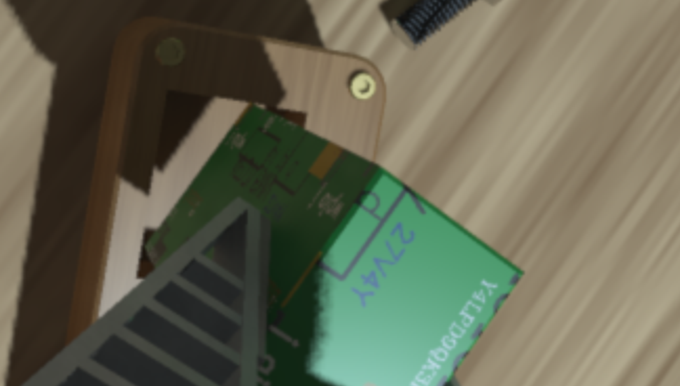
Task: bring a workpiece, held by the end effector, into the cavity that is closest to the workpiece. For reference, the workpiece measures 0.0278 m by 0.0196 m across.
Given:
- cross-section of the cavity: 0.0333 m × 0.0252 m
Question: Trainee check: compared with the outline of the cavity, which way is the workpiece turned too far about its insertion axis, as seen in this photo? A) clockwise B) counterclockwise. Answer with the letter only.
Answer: A

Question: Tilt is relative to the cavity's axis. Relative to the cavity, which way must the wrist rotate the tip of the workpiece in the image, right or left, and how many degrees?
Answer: Left, 2 degrees

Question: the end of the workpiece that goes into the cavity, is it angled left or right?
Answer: right

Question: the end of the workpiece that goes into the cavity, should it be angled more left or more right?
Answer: left

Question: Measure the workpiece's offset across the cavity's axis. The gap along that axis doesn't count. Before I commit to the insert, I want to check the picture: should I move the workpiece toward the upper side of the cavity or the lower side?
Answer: Move it toward the lower side in the picture.
